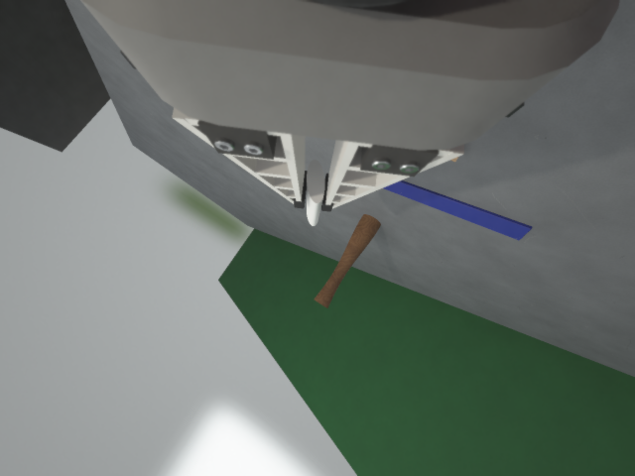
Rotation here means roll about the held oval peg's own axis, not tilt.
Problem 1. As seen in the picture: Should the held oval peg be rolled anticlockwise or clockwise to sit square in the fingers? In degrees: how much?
Clockwise, 10.1 degrees
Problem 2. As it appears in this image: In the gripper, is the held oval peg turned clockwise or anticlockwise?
Anticlockwise
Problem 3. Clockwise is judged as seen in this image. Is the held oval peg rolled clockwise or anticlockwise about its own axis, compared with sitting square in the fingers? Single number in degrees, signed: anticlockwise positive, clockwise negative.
10.1
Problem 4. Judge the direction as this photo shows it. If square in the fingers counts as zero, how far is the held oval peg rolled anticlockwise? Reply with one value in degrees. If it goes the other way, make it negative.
10.1
